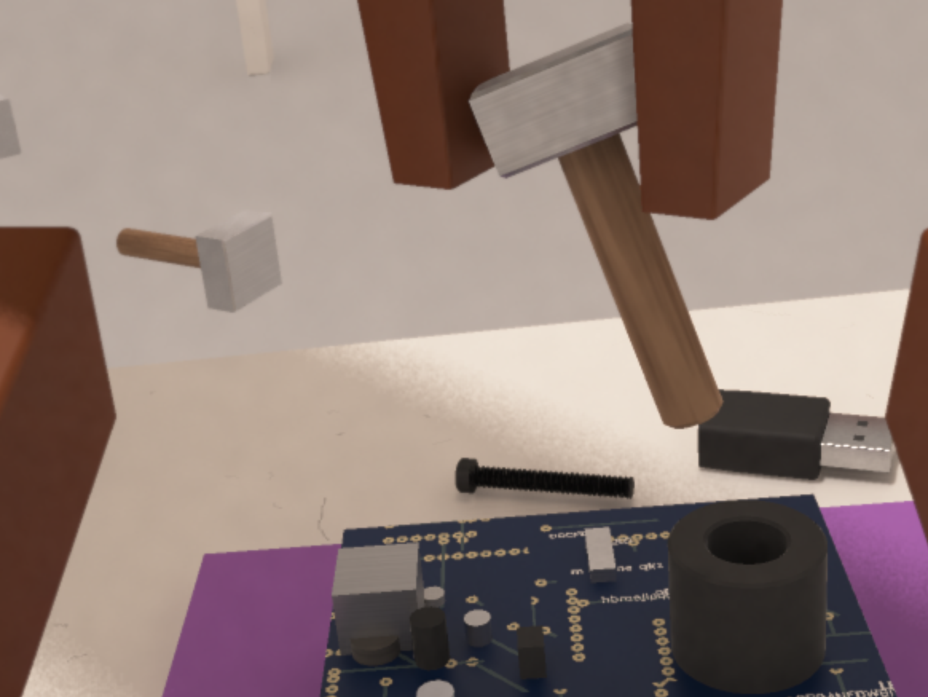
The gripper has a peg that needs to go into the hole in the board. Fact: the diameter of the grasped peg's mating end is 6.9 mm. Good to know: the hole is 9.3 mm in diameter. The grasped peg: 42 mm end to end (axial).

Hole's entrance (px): (746, 539)
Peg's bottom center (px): (695, 417)
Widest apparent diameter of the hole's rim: 81 px
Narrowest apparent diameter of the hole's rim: 44 px
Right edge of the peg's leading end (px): (718, 409)
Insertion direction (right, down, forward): [0.08, 0.90, 0.42]
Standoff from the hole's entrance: 18.1 mm
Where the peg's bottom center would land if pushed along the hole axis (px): (698, 557)
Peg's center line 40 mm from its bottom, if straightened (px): (686, 56)
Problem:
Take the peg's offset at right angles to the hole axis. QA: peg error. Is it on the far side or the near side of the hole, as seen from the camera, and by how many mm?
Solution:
Near side, 3.8 mm
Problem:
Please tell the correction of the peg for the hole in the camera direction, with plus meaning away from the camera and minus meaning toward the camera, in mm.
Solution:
+3.8 mm
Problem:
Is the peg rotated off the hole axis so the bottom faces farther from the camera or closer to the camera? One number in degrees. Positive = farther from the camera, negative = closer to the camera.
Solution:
-10
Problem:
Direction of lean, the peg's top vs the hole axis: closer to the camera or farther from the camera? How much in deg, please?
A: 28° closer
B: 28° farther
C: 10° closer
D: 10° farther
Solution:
D
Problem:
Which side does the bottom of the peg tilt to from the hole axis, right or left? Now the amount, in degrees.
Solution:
Right, 19°
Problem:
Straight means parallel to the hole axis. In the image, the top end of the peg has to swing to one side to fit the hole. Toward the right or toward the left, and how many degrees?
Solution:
Toward the right, 19°
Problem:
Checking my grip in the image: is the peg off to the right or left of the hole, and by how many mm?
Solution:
Left, 5.6 mm
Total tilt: 21°
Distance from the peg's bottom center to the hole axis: 6.7 mm
